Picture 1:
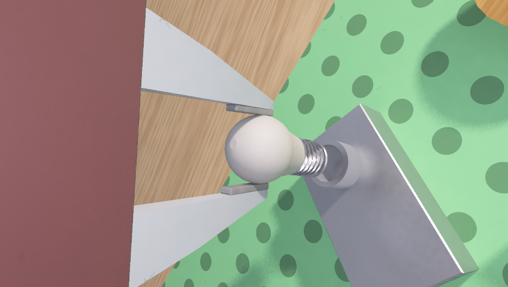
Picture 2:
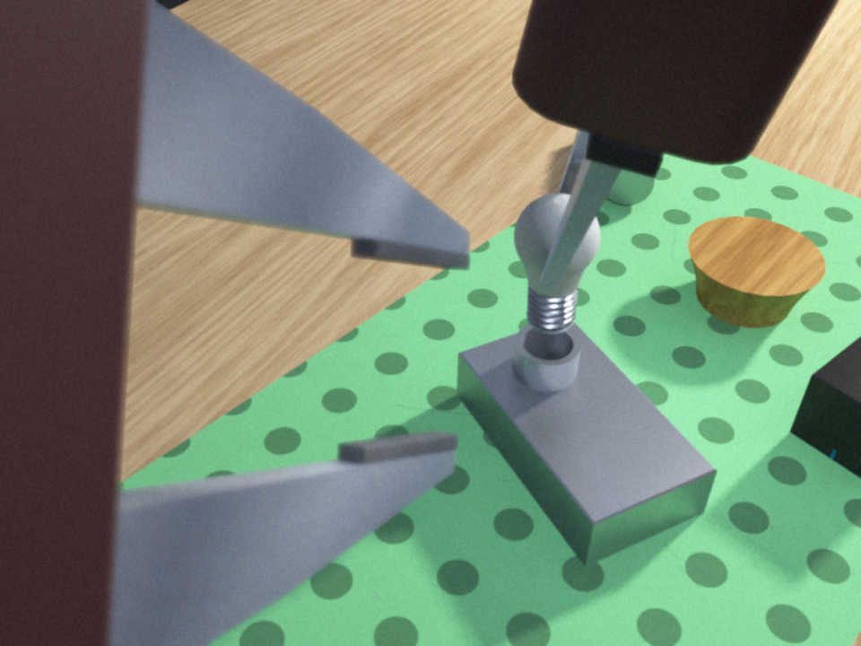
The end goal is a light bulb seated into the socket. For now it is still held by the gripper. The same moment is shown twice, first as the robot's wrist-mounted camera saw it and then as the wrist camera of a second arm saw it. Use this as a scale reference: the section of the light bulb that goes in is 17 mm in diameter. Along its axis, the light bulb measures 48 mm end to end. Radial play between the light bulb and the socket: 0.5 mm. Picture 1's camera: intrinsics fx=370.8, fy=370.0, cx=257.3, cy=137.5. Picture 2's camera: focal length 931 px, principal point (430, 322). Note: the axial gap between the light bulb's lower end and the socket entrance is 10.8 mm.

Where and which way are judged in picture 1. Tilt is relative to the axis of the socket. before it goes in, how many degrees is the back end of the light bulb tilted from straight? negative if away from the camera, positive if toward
-2.1°
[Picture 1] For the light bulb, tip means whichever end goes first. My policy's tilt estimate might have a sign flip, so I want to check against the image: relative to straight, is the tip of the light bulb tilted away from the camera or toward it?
The tip is tilted toward the camera.
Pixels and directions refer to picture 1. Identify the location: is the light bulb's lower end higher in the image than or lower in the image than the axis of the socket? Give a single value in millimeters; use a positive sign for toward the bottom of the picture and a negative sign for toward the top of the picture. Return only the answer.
-0.2
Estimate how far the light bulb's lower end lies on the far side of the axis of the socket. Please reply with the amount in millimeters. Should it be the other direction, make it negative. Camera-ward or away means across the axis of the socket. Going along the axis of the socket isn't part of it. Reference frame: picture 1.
0.1
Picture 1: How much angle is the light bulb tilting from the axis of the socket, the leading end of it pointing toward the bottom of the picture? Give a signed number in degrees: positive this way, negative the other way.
-1.2
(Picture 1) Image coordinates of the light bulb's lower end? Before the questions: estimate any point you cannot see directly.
(313, 159)
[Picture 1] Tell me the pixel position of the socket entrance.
(326, 163)
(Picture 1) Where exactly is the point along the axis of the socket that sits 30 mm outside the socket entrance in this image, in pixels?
(287, 153)
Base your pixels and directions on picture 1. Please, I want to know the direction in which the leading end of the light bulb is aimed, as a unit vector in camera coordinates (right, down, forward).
[0.72, 0.16, 0.68]
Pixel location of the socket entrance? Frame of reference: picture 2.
(547, 342)
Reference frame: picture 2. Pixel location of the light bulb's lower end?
(550, 319)
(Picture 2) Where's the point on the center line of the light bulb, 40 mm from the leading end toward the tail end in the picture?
(557, 223)
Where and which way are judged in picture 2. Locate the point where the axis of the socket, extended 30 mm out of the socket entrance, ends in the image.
(556, 275)
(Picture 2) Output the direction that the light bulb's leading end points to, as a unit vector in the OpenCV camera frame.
[0.03, 0.75, 0.66]
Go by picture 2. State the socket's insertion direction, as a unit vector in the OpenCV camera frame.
[-0.01, 0.76, 0.65]
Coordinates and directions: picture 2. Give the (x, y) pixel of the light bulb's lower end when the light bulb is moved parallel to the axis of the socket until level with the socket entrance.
(547, 342)
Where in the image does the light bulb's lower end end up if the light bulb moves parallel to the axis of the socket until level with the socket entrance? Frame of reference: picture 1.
(326, 162)
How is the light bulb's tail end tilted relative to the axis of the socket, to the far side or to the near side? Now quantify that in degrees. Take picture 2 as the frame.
near side, 1.0°
